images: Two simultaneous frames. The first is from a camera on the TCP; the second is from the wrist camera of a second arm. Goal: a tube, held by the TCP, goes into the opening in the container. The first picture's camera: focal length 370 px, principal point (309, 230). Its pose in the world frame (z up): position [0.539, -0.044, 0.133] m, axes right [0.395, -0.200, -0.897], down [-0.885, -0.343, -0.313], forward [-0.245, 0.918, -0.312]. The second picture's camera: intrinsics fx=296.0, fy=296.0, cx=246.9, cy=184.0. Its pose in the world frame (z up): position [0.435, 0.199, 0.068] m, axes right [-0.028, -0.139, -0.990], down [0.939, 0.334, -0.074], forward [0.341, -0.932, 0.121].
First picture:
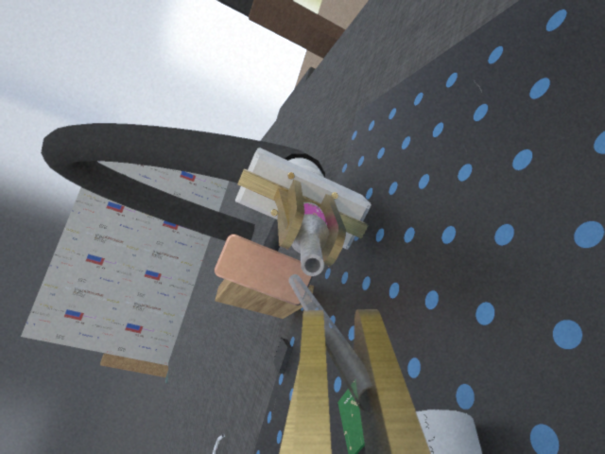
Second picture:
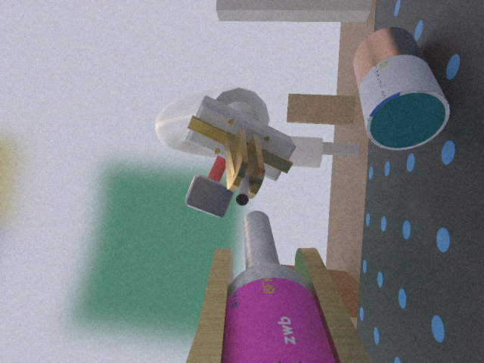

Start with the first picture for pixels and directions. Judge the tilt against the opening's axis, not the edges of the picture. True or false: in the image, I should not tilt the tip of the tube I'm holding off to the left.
True

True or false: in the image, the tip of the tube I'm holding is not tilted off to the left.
False

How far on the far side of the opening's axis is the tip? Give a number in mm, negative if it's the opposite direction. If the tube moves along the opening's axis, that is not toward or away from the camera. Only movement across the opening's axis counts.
4.0

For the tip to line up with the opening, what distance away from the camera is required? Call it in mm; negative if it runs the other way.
-4.0

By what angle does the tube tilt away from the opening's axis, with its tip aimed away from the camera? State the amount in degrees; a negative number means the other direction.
11

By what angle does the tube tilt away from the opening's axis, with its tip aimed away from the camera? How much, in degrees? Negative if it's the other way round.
11

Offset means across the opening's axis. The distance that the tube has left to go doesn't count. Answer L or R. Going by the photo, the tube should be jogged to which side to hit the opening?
R

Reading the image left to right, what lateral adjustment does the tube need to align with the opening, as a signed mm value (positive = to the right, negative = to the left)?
+8.0 mm
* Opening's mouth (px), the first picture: (312, 265)
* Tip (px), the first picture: (294, 280)
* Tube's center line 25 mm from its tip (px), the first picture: (304, 295)
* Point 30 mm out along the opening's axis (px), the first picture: (316, 296)
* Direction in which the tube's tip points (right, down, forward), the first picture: [-0.18, -0.08, 0.98]
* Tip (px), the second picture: (242, 199)
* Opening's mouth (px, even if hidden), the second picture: (256, 222)
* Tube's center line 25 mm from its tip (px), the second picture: (243, 191)
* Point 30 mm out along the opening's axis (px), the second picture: (252, 193)
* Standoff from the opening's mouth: 5.6 mm
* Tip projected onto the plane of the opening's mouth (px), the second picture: (242, 205)
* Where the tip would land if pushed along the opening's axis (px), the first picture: (294, 275)

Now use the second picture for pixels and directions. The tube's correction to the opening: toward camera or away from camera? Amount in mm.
Away from camera, 7.7 mm.

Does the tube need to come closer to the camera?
No.
